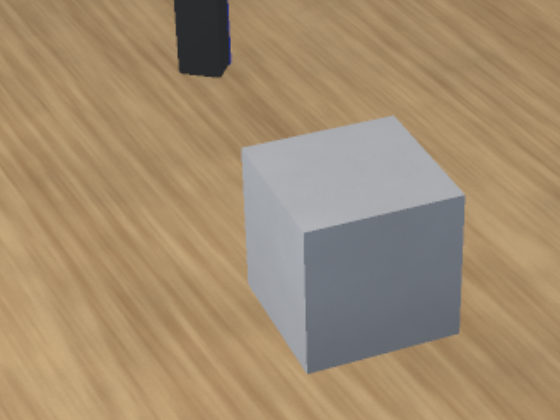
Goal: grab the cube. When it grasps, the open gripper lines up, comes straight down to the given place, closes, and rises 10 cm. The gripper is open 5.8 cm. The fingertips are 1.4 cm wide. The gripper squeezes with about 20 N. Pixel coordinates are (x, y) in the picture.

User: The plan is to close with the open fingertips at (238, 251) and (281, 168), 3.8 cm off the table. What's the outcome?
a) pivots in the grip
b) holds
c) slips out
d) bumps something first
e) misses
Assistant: c
